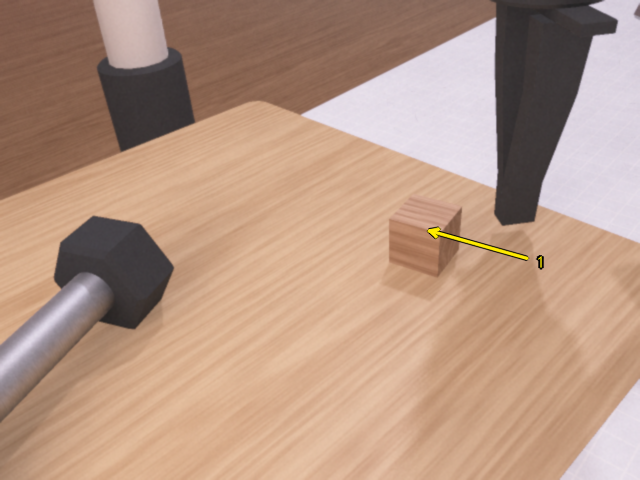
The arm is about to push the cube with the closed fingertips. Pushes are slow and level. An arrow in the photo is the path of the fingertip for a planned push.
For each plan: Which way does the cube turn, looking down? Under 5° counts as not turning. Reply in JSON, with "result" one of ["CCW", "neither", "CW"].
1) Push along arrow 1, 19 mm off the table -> {"result": "neither"}
